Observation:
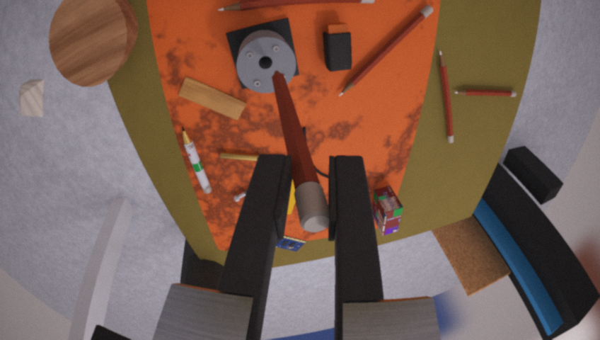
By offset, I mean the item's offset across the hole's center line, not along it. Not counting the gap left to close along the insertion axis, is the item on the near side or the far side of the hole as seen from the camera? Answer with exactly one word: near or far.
far
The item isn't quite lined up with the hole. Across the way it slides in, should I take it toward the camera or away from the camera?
toward
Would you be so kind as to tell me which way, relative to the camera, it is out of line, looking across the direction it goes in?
Away from the camera
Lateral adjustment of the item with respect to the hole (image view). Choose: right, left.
Left
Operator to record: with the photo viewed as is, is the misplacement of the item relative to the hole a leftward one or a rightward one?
Rightward
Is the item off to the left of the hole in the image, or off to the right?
It's off to the right.
